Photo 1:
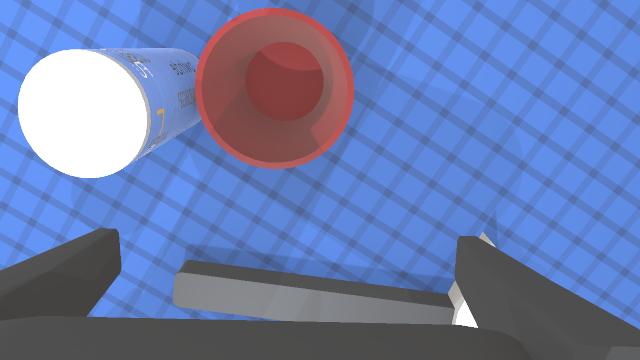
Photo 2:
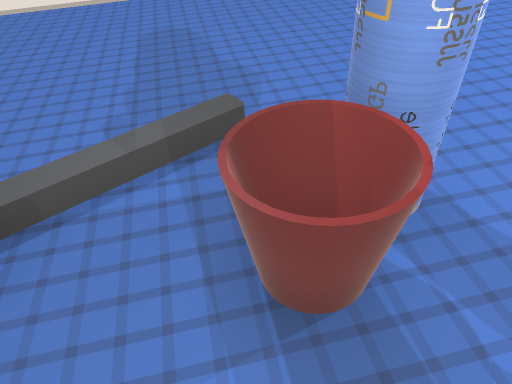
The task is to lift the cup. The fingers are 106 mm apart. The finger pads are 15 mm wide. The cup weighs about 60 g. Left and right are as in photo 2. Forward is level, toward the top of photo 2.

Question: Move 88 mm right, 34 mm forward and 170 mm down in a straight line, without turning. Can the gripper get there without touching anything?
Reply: No.
